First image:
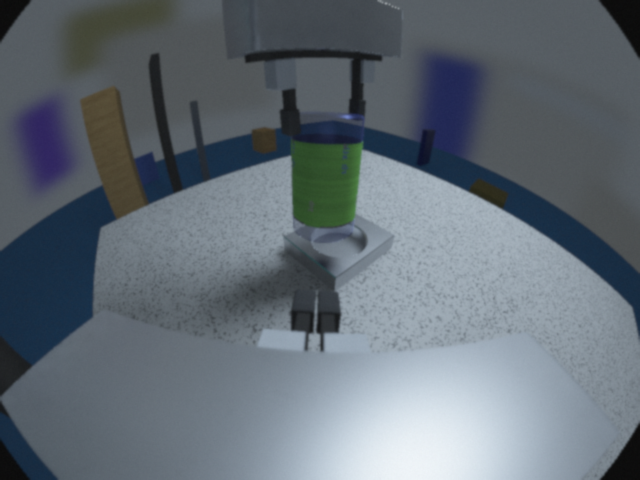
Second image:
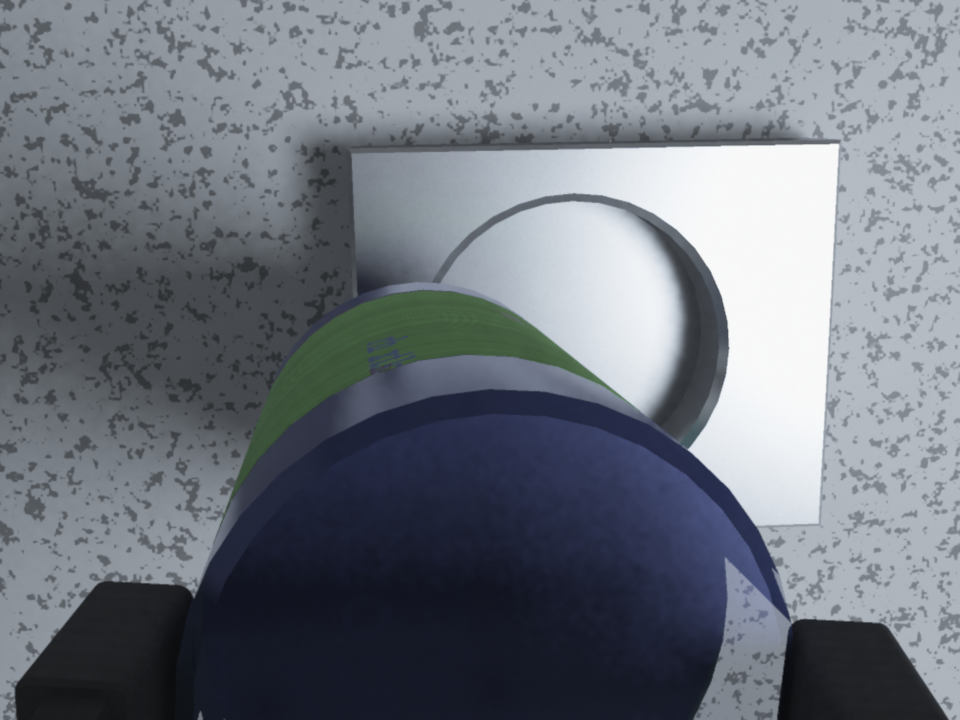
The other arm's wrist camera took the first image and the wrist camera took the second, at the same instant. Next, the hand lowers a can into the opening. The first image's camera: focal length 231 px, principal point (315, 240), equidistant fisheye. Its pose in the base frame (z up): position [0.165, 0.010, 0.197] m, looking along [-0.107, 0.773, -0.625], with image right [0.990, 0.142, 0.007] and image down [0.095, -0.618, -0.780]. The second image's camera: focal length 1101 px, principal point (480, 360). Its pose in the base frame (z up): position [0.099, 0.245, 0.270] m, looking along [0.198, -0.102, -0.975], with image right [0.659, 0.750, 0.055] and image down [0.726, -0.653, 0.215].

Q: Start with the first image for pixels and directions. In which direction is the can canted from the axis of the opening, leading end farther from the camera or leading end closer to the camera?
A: Closer
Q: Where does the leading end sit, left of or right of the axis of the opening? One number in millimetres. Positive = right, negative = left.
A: -18.0
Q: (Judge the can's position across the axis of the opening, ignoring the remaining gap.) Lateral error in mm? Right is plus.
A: -18.0 mm
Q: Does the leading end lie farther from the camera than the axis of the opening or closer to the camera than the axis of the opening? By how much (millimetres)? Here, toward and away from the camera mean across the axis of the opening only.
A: Closer, 31.6 mm
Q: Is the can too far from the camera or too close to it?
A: Too close to the camera, by 31.6 mm.
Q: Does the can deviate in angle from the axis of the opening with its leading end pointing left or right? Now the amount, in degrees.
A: 0°
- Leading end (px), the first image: (323, 227)
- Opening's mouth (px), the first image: (338, 237)
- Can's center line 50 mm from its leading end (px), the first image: (325, 181)
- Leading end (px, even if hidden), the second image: (421, 437)
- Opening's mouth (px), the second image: (573, 353)
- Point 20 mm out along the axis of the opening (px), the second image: (586, 372)
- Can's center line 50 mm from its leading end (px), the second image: (443, 513)
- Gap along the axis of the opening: 36.5 mm
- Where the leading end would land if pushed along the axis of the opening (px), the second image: (421, 392)
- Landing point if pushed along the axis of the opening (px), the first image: (322, 253)
